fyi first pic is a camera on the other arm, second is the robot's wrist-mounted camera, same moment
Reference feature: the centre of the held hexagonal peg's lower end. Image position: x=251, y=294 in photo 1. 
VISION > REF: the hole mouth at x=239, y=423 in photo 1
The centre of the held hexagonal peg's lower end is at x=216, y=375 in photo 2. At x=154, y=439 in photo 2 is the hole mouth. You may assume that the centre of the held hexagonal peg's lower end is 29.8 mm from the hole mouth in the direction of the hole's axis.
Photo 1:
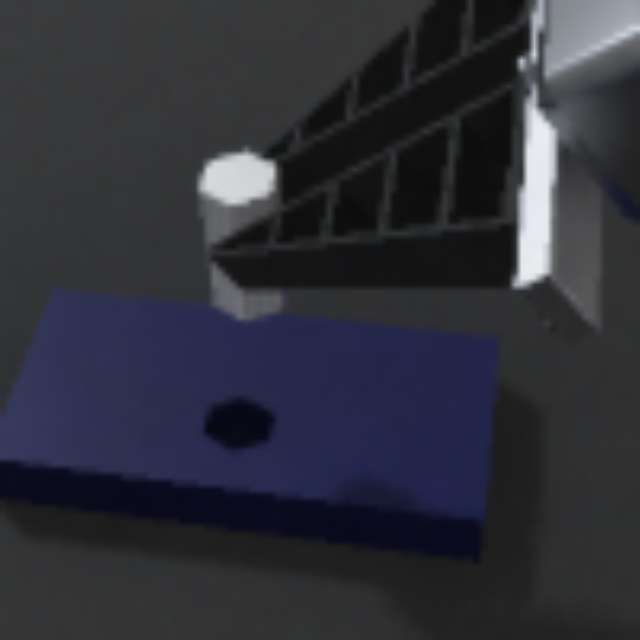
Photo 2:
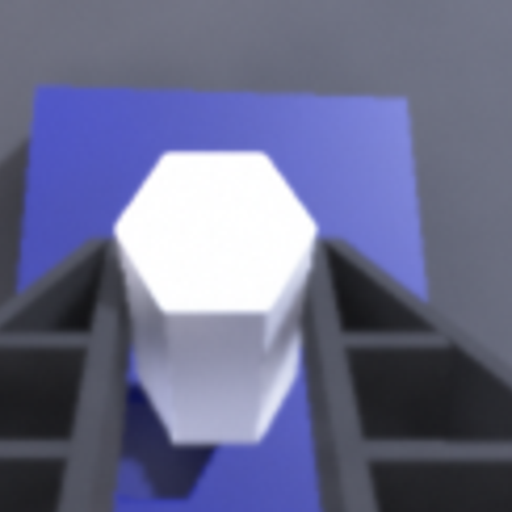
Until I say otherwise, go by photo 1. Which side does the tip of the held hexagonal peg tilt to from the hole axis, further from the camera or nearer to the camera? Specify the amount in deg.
4° further
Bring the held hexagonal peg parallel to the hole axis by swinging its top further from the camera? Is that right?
Yes
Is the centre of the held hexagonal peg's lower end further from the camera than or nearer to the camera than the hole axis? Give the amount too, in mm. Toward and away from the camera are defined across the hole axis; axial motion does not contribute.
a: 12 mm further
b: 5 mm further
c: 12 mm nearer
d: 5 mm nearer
b
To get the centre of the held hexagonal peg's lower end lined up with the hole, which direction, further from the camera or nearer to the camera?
Nearer
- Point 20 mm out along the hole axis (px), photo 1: x=238, y=349
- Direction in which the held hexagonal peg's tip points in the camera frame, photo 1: [0.09, 0.76, 0.65]
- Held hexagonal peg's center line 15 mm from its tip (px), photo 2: x=215, y=308
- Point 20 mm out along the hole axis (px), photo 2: x=160, y=387
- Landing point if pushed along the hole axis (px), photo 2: x=197, y=455
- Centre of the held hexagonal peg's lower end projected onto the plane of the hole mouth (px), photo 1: x=252, y=406
